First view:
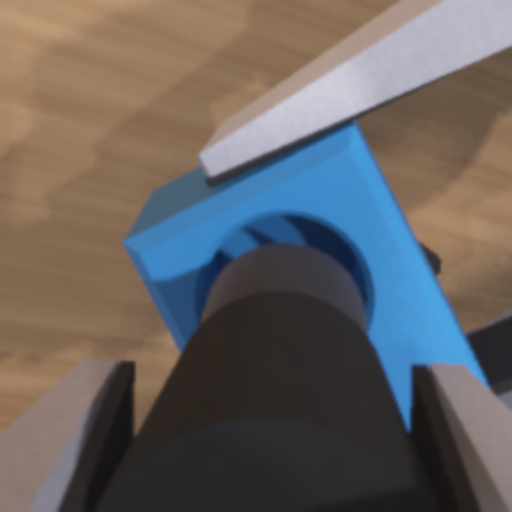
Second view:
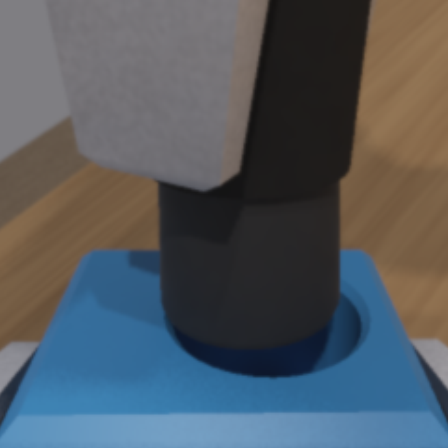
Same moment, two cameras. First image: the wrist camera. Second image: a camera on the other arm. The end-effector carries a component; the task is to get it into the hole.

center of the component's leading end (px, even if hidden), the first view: (285, 317)
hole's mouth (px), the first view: (284, 299)
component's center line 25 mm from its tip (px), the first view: (275, 473)
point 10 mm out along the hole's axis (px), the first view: (283, 343)
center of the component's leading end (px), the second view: (250, 299)
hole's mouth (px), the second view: (266, 308)
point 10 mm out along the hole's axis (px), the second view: (268, 215)
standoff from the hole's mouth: 1 mm
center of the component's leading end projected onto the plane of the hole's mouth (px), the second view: (250, 304)
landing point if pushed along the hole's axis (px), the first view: (285, 315)
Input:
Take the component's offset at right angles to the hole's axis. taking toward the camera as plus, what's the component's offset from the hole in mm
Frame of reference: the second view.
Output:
-1 mm
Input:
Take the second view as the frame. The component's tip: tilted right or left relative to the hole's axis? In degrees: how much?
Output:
right, 1.4 deg
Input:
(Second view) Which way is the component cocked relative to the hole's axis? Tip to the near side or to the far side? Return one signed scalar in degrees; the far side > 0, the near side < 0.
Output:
-2.1
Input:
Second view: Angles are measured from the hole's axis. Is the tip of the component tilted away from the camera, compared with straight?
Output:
No
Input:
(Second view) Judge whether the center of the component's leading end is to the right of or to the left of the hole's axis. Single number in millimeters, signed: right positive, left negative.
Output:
-2
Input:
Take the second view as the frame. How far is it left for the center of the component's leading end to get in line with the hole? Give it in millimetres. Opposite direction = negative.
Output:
-2
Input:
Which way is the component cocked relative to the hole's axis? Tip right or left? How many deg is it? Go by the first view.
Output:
right, 1.3 deg
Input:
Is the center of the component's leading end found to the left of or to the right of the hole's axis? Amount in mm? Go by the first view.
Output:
0 mm
